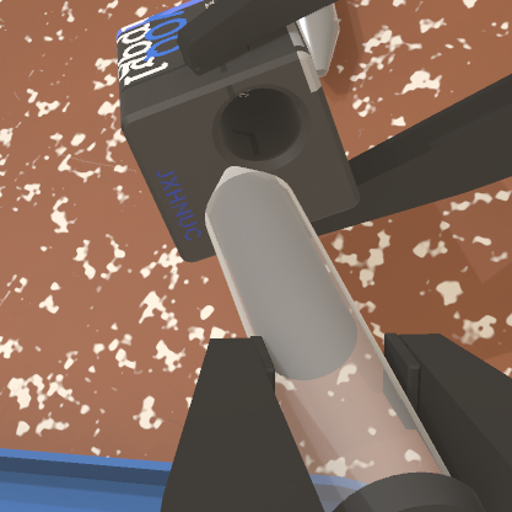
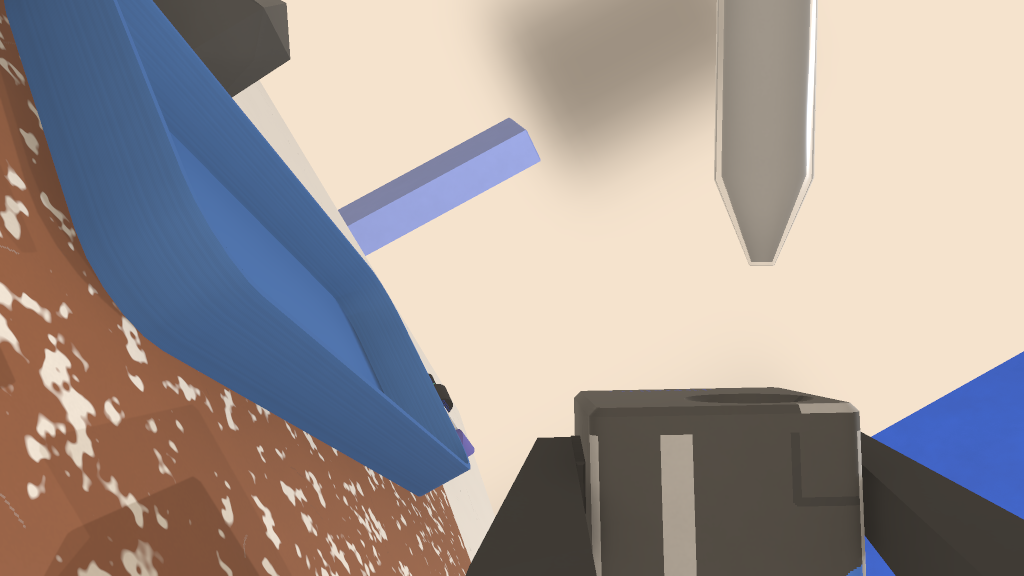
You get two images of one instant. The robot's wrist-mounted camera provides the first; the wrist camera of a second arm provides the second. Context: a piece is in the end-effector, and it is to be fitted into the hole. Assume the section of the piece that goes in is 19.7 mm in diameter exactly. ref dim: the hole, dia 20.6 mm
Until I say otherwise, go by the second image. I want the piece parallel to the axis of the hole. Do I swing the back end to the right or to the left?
left
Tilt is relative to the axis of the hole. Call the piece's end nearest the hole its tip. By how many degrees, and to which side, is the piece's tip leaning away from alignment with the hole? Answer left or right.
3 degrees, left
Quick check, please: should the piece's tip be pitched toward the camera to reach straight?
Yes
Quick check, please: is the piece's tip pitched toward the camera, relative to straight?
No
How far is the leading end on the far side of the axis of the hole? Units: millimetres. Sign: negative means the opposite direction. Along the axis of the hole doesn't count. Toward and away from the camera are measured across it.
9.7
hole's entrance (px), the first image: [261, 129]
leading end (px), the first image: [233, 175]
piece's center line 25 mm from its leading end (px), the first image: [258, 230]
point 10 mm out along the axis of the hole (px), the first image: [267, 148]
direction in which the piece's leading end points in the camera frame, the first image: [-0.09, -0.44, 0.89]
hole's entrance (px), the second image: [748, 398]
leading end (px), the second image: [761, 265]
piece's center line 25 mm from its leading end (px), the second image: [763, 143]
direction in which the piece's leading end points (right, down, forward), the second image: [0.00, 1.00, 0.05]
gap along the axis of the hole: 26.4 mm
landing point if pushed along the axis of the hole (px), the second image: [766, 394]
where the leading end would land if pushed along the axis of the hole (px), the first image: [221, 121]
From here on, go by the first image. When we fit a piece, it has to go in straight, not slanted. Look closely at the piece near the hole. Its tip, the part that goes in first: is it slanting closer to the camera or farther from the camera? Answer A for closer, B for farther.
B
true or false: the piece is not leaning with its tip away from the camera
false
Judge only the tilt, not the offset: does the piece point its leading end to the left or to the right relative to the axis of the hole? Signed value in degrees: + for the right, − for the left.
-6
